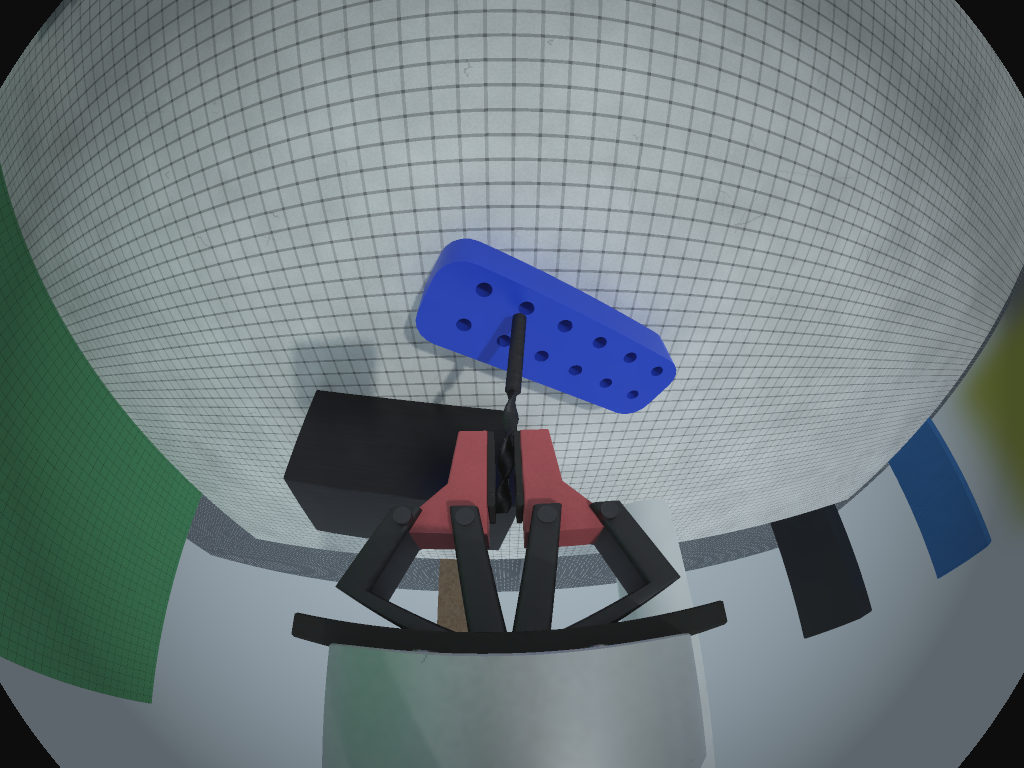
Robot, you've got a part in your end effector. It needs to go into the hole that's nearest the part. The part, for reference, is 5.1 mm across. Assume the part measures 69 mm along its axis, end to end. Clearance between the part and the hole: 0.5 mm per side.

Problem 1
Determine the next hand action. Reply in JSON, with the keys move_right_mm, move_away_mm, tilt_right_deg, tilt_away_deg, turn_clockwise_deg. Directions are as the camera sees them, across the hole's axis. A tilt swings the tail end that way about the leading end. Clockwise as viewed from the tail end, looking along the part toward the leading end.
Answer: {"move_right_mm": 2.8, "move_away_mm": 0.1, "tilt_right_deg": 8, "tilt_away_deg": -14, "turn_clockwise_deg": 0}
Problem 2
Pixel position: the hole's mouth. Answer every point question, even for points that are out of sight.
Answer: (526, 308)
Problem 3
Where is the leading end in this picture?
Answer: (519, 316)
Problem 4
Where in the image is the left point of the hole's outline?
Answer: (518, 309)
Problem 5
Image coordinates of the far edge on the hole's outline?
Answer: (527, 315)
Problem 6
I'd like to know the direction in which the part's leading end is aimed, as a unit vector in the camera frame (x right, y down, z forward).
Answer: [0.08, -0.87, 0.49]
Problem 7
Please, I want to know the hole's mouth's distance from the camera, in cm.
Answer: 13.6 cm
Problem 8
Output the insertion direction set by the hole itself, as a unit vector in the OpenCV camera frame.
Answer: [-0.03, -0.71, 0.70]
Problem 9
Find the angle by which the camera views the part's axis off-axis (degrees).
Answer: 50
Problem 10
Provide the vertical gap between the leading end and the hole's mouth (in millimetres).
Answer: 5
